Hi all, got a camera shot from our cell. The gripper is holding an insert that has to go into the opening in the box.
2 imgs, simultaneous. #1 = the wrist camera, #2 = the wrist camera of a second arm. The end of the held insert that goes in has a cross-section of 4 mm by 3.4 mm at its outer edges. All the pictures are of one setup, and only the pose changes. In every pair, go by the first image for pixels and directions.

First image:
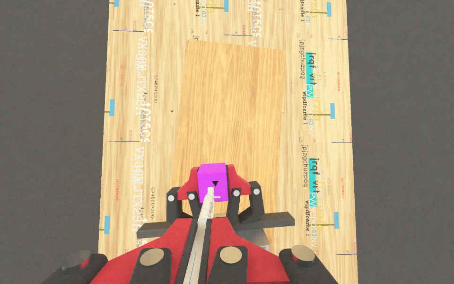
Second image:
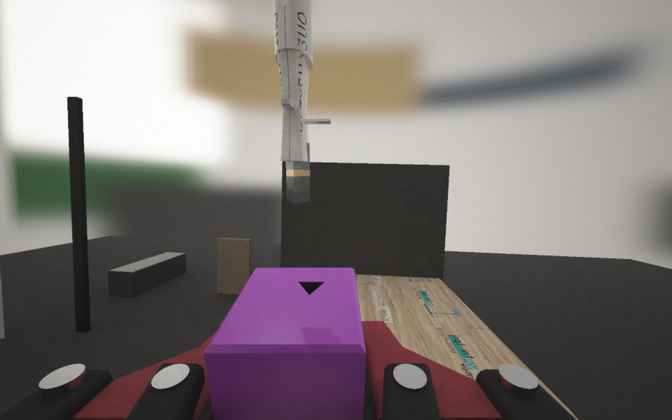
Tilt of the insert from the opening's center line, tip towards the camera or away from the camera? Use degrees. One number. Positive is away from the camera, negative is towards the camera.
7

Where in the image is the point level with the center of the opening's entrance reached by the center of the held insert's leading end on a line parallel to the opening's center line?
[212, 181]

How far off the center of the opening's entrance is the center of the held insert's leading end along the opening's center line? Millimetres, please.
14.8 mm

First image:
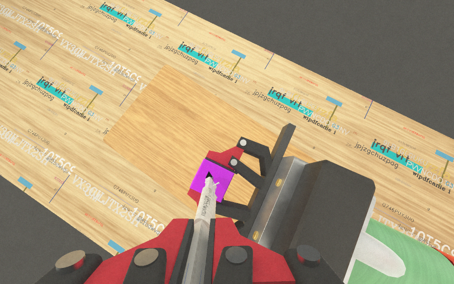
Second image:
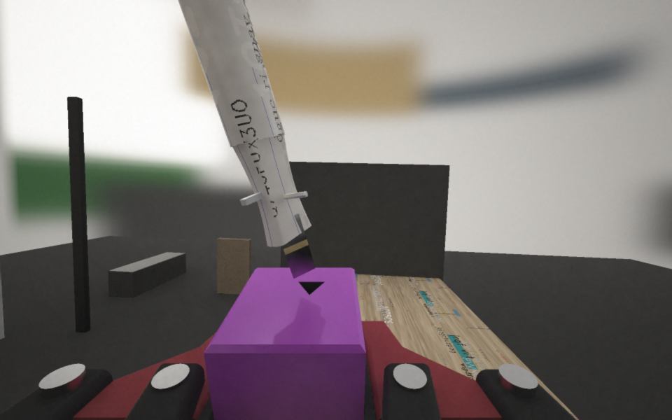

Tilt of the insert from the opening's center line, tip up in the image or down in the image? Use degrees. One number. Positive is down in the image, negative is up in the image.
-13

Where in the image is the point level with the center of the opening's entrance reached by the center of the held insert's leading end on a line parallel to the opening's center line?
[211, 178]

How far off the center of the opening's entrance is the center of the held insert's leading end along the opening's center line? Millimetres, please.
4.0 mm

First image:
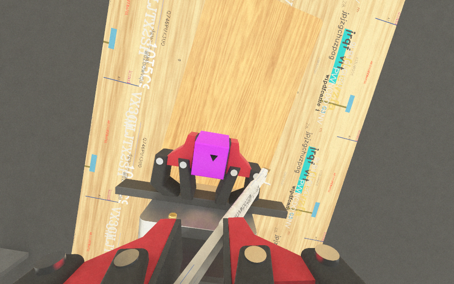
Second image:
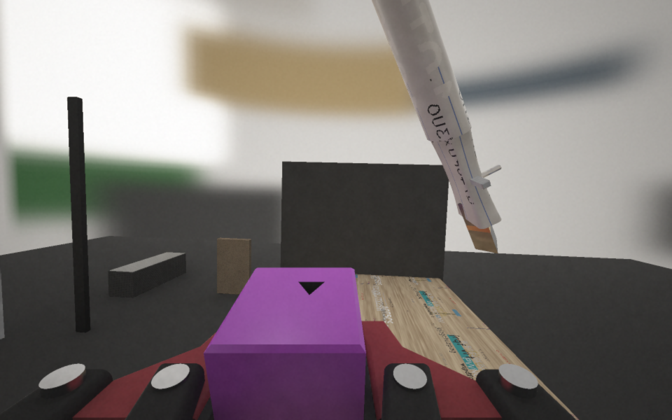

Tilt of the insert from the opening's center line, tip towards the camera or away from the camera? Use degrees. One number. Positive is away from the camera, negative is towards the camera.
5

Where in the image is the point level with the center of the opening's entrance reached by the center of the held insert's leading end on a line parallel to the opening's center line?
[264, 164]

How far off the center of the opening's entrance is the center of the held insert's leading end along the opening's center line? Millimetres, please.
7.0 mm
